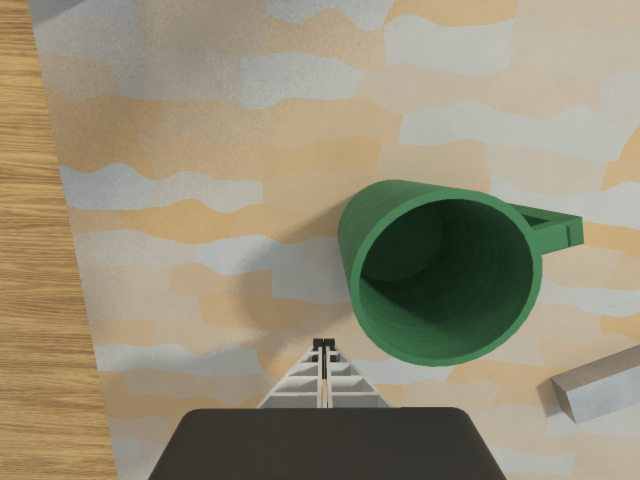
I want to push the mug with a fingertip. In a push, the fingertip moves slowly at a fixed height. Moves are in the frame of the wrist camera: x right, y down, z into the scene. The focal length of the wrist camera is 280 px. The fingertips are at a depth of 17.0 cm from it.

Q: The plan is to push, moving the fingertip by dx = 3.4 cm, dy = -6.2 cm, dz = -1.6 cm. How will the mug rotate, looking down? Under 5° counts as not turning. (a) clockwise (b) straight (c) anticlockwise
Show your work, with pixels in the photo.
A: The push goes from [323, 347] to [386, 246].
In the photo, it goes mostly up.
The center of mass is at [418, 246].
The push's line passes left of the center of mass.
Pushing up, left of the center of mass, turns it clockwise.
Answer: a
